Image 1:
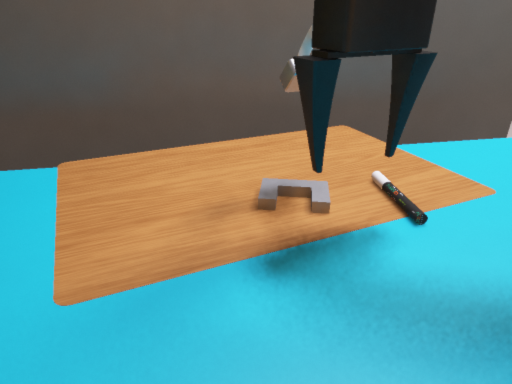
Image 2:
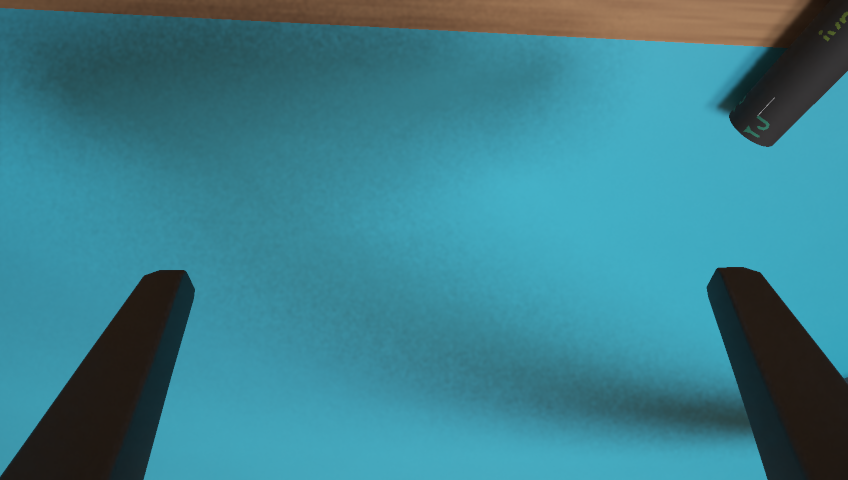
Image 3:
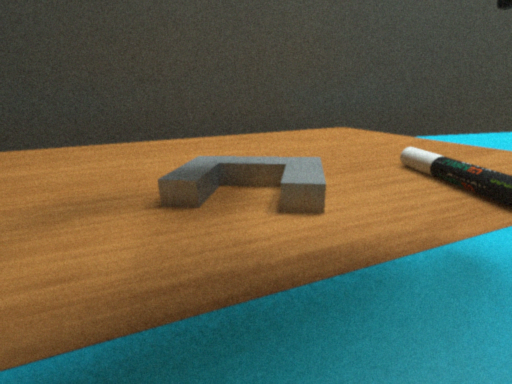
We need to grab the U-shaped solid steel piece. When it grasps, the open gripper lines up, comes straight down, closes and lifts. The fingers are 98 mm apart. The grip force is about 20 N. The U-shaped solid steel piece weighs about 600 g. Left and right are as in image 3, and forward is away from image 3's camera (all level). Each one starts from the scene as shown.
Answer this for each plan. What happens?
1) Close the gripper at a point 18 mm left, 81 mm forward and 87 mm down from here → It swings in the fingers, since they grip too far from its center of mass.
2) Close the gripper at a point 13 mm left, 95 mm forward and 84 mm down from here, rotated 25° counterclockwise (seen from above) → It's held firmly, and lifts cleanly.
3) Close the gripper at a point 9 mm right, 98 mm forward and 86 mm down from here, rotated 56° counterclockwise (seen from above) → The fingers miss it, and close on air.
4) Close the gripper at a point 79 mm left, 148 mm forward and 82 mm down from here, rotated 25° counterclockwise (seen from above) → A finger catches its edge, and pushes it aside.
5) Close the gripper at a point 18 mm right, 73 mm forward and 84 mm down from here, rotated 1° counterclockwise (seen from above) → A finger hits the U-shaped solid steel piece on the way in.
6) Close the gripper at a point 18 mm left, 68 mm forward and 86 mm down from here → It swings in the fingers, since they grip too far from its center of mass.
